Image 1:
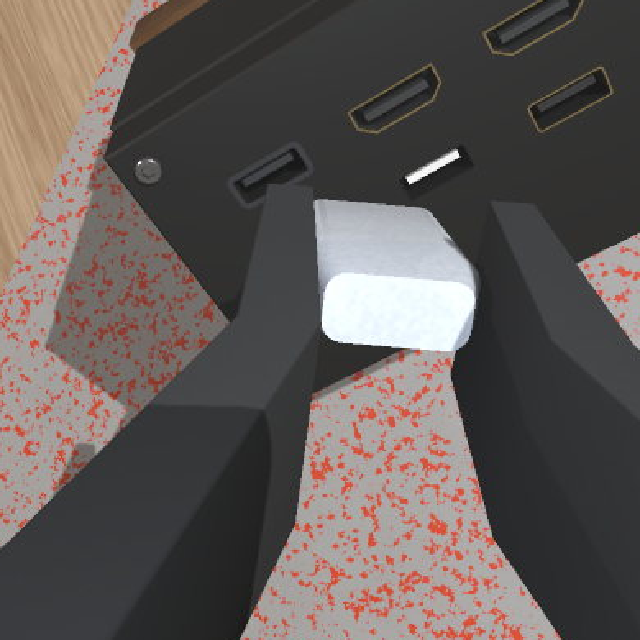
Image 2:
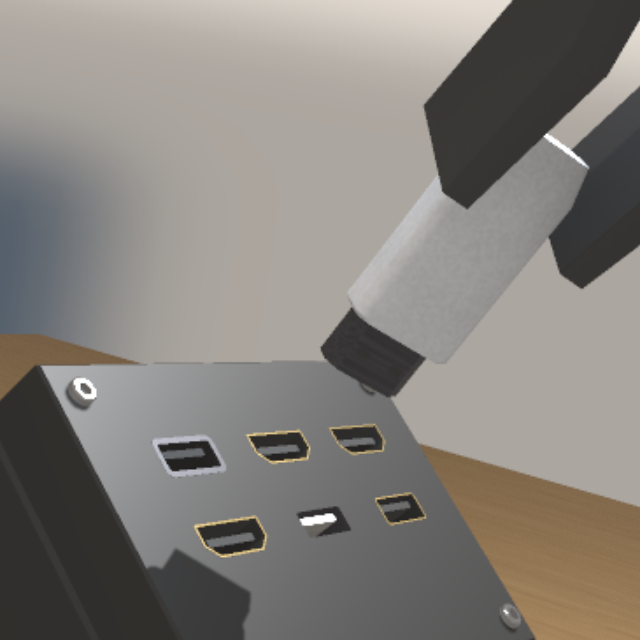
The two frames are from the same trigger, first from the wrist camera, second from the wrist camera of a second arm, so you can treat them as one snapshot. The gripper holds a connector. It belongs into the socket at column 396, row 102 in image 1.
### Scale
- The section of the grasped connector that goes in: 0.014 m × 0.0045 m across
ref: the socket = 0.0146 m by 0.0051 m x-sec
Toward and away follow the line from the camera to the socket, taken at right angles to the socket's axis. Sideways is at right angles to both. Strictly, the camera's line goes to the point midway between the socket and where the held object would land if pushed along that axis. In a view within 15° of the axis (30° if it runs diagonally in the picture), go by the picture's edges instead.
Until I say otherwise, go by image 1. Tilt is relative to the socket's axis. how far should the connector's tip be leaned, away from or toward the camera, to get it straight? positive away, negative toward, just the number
-15°

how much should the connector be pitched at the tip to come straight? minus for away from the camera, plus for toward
+15°

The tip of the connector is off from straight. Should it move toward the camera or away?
toward

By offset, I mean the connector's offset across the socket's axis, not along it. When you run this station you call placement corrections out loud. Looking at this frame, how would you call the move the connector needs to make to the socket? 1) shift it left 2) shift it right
2

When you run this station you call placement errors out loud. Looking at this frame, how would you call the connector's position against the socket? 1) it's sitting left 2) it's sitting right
1

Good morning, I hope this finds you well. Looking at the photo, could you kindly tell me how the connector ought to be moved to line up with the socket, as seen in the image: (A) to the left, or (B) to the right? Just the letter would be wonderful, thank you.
B

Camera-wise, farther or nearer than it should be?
Farther

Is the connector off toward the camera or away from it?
away

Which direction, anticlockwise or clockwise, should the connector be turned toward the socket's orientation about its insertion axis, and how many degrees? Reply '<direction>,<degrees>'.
anticlockwise,36

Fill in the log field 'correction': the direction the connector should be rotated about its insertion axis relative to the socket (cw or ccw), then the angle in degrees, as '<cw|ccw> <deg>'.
ccw 36
